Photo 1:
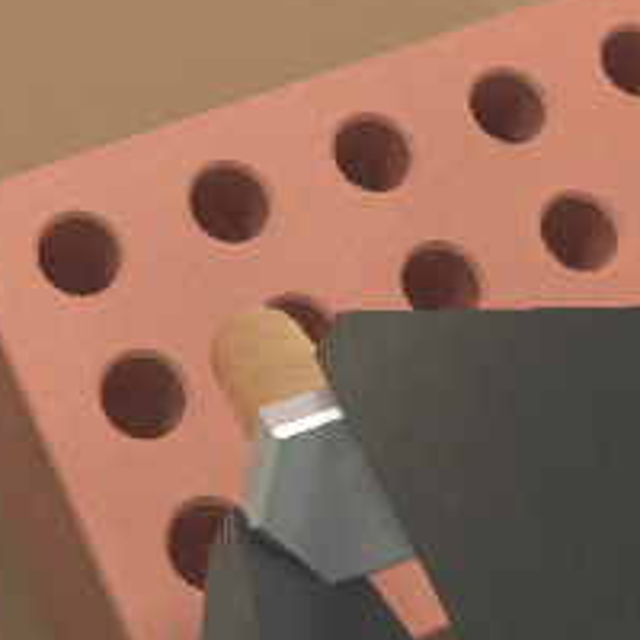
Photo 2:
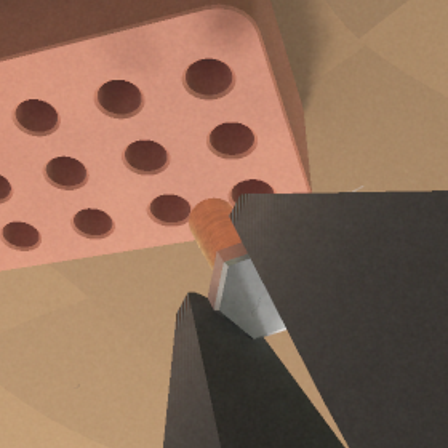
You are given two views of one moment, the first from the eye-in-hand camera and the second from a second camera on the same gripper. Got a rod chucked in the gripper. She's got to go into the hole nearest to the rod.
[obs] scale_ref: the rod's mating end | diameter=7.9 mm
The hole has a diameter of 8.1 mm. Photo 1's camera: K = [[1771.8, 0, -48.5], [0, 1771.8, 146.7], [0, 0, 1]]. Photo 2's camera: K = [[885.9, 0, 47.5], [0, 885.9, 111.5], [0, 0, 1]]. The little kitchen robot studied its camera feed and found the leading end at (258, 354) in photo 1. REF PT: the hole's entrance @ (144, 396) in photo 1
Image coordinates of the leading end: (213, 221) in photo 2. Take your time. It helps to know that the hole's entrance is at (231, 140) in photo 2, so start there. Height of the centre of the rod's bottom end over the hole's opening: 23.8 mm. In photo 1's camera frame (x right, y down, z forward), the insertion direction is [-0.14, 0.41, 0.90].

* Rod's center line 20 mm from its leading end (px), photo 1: (305, 427)
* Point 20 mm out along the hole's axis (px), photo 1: (201, 326)
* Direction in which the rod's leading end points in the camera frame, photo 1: [0.01, -0.14, 0.99]
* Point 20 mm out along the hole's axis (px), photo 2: (232, 221)
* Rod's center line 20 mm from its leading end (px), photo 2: (239, 259)
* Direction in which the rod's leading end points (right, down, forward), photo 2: [0.01, -0.14, 0.99]
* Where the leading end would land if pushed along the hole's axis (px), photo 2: (214, 124)
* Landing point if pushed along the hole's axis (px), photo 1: (182, 433)

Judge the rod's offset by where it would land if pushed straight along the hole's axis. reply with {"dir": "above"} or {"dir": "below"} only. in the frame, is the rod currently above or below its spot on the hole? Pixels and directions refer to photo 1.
{"dir": "below"}

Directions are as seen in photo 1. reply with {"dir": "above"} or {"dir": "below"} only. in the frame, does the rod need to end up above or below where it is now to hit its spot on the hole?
{"dir": "above"}

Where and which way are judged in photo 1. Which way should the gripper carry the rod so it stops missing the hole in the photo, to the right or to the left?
It should carry it to the left.

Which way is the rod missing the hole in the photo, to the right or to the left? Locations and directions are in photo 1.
It's missing it to the right.

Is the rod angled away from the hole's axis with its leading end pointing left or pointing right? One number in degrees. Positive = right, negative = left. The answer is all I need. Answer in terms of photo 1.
7

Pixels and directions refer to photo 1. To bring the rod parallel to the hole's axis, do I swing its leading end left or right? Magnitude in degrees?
Left, 7 degrees

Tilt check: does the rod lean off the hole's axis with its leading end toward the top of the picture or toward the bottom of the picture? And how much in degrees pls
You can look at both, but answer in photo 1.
Up, 33 degrees

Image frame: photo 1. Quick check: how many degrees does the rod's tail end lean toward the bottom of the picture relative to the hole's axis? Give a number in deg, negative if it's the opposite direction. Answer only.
33

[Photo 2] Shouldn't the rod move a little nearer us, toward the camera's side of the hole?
No

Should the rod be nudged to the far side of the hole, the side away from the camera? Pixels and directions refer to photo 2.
Yes
